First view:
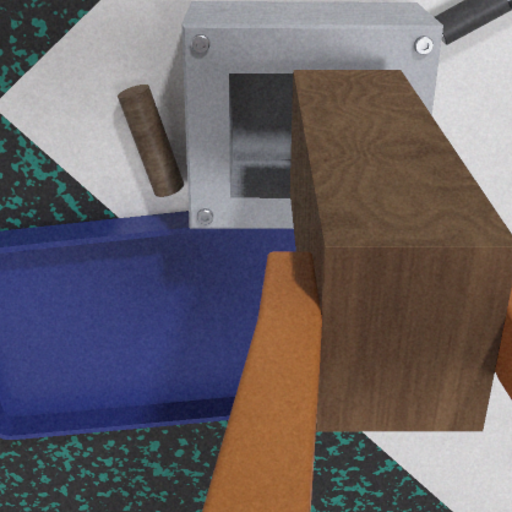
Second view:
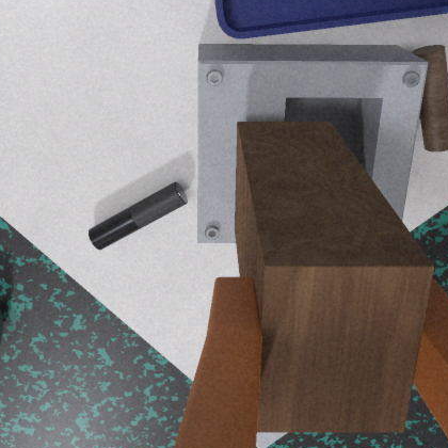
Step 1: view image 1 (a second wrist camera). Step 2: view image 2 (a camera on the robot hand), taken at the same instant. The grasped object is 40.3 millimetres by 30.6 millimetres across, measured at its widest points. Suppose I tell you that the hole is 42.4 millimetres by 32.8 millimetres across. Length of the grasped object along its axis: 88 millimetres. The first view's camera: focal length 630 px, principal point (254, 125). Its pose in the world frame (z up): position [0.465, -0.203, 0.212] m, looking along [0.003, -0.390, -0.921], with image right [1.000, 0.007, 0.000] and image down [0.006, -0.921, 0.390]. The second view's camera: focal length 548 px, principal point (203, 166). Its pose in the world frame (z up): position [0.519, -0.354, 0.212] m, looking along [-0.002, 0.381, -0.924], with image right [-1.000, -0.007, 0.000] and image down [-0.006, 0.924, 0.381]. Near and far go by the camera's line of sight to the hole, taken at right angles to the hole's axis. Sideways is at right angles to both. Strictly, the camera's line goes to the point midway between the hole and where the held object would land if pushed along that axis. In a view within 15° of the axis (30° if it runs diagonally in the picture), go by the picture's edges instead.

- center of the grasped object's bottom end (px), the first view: (342, 133)
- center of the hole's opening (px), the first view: (282, 138)
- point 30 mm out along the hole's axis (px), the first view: (286, 184)
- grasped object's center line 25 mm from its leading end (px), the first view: (355, 173)
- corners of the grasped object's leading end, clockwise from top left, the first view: (293, 69), (400, 69), (388, 193), (289, 193)
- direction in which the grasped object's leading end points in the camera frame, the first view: [0.00, -0.40, 0.92]
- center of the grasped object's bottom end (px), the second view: (280, 177)
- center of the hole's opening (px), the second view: (328, 156)
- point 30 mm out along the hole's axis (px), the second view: (349, 192)
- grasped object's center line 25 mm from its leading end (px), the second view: (291, 210)
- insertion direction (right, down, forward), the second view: [0.00, -0.38, 0.92]
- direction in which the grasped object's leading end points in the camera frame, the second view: [0.00, -0.37, 0.93]
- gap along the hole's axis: 8 mm
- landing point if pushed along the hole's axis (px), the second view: (277, 169)
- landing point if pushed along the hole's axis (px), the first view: (339, 123)

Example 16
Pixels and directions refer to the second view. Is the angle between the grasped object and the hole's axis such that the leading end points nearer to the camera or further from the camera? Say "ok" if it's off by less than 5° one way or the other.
ok

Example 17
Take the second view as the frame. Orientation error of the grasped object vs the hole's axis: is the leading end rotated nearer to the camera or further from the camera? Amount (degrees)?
0.4° further

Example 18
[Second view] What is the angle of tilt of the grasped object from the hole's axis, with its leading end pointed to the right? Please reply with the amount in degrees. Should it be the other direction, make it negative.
-0.2

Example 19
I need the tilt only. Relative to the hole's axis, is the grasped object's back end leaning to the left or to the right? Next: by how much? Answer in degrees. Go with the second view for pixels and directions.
0.2° right

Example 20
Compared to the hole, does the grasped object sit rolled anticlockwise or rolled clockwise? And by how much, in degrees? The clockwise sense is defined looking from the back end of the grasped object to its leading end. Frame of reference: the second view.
0.4° anticlockwise

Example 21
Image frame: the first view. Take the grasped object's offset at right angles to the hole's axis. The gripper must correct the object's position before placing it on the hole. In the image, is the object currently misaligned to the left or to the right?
To the right

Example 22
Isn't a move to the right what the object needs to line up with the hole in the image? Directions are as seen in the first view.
No
